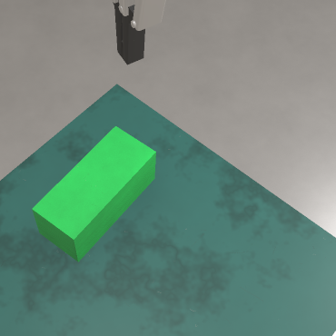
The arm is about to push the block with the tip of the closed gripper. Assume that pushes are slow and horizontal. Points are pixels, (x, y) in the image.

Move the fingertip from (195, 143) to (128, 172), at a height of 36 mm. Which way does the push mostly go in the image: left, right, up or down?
left

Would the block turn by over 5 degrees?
No
